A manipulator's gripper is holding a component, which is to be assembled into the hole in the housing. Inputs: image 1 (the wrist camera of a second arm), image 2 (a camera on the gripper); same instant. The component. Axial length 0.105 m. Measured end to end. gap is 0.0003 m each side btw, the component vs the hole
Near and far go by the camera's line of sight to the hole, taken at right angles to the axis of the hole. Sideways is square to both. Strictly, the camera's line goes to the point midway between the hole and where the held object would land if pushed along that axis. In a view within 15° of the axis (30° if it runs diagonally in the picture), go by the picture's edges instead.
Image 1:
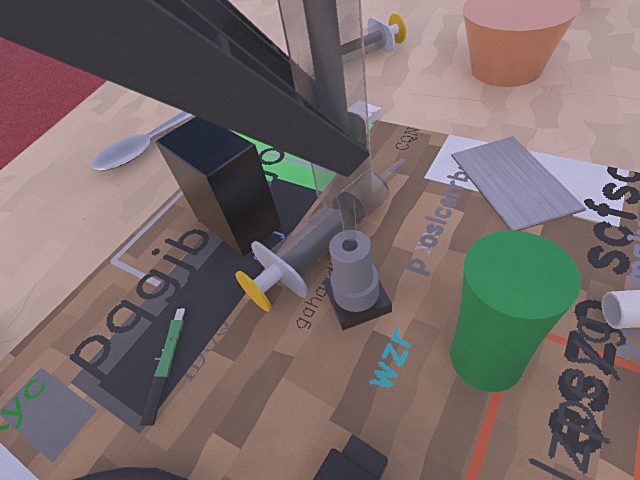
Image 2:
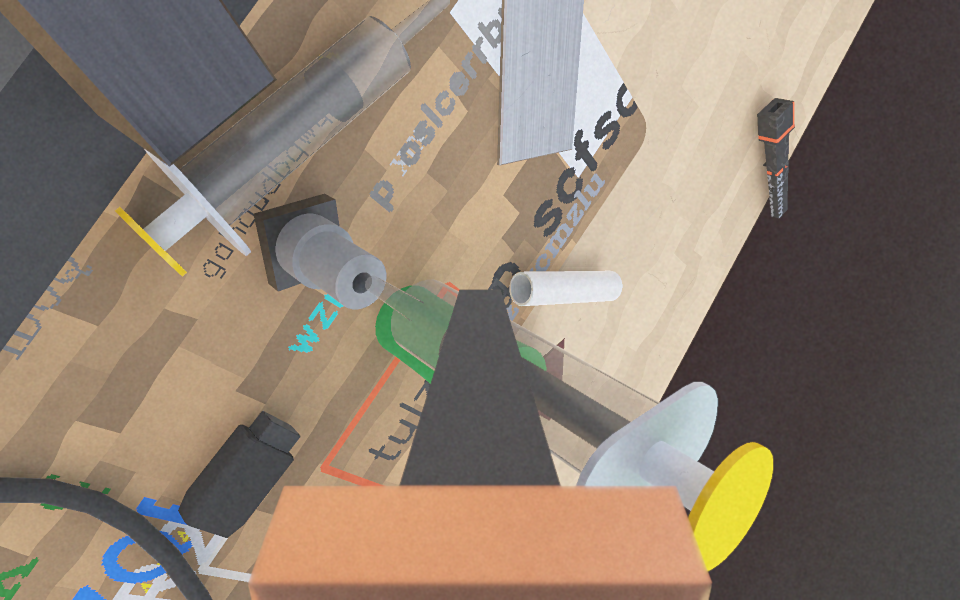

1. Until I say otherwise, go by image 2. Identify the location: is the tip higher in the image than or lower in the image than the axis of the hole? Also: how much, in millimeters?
higher, 1.3 mm

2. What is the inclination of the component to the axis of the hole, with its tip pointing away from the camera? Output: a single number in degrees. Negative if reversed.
1
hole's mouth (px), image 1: (349, 245)
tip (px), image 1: (350, 236)
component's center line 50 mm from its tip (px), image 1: (334, 114)
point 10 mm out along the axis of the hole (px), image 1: (347, 226)
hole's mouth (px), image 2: (362, 282)
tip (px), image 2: (372, 283)
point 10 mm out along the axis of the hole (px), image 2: (382, 296)
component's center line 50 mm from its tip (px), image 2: (498, 363)
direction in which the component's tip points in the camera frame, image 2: [-0.63, -0.35, 0.69]
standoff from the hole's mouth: 3.4 mm
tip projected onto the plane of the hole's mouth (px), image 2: (365, 279)
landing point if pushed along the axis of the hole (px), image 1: (351, 242)
